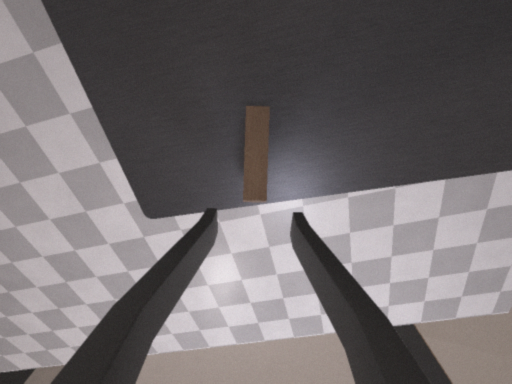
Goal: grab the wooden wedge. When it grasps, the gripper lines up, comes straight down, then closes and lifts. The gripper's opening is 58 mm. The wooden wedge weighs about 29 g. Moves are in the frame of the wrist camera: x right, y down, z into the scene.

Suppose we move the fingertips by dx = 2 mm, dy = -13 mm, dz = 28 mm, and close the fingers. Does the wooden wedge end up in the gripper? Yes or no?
No

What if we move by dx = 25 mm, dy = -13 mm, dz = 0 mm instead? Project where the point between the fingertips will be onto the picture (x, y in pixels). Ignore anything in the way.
(286, 206)

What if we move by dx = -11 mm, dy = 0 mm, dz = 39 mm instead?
(243, 216)
